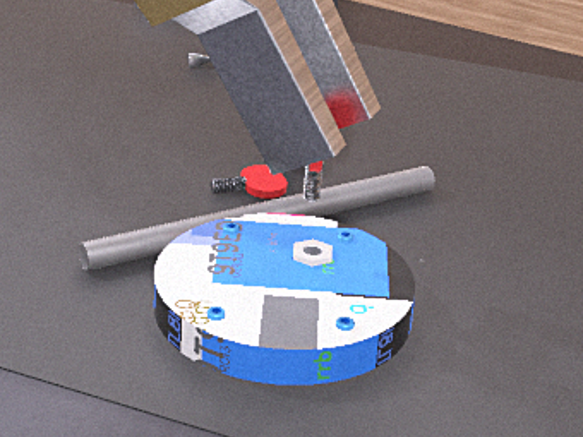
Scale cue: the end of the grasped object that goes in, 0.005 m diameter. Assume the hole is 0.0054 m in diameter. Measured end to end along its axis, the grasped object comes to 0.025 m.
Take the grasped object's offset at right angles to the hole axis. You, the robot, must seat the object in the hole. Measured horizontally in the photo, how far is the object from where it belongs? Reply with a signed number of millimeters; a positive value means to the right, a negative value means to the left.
-1.5 mm
